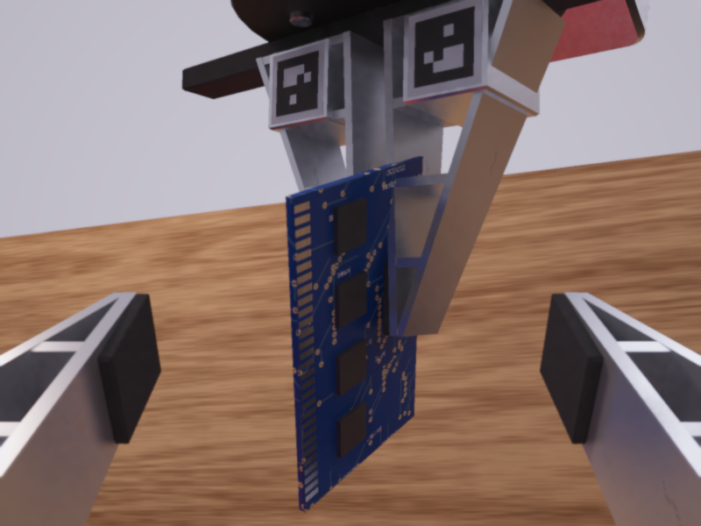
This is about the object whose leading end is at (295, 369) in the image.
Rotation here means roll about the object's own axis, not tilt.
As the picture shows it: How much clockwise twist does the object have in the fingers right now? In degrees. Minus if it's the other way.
13
